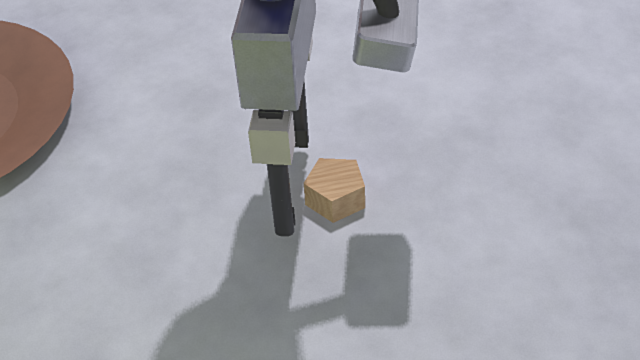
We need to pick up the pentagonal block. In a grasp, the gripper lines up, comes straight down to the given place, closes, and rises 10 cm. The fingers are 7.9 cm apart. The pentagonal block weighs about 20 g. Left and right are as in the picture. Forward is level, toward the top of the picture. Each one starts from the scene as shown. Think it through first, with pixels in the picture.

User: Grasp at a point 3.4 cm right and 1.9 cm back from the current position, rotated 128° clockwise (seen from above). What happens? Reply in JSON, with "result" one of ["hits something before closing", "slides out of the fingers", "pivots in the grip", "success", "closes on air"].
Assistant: Open fingertips: [300, 176] and [377, 228]
Their height above the table: 1.3 cm
Way in: clear.
The fingers overlap it by 1.1 cm from their tips.
Width at the pads: 3.8 cm
Once gripped, the pads press on it about 20° from head-on.
Weight: about 20 g
Center of mass: [335, 188], 0.9 cm horizontally from the middle of where it's gripped
The pads can hold that.
Answer: {"result": "success"}

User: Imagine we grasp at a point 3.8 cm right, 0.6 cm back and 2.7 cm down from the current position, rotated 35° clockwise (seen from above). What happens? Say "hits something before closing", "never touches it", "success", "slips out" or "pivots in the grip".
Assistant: Open fingertips: [309, 242] and [375, 184]
Their height above the table: -1.5 cm
Way in: a finger hits the table at [314, 235].
Answer: hits something before closing

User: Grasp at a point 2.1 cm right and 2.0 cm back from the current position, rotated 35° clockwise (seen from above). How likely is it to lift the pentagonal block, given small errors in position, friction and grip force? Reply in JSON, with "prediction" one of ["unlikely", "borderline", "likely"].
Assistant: Open fingertips: [284, 233] and [354, 172]
Their height above the table: 1.3 cm
Way in: a finger hits the pentagonal block at [357, 164].
Answer: {"prediction": "unlikely"}

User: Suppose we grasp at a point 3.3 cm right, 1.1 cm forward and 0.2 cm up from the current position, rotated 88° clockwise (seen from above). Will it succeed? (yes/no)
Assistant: Open fingertips: [284, 169] and [387, 171]
Their height above the table: 1.5 cm
Way in: clear.
The fingers overlap it by 0.9 cm from their tips.
Width at the pads: 3.4 cm
Once gripped, the pads press on it about 20° from head-on.
Weight: about 20 g
Center of mass: [335, 188], 1.6 cm horizontally from the middle of where it's gripped
The pads can hold that.
Answer: yes

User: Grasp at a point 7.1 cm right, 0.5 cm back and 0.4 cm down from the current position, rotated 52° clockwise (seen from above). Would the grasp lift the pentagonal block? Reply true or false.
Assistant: Open fingertips: [342, 212] and [428, 168]
Their height above the table: 0.8 cm
Way in: a finger hits the pentagonal block at [331, 201].
Answer: false
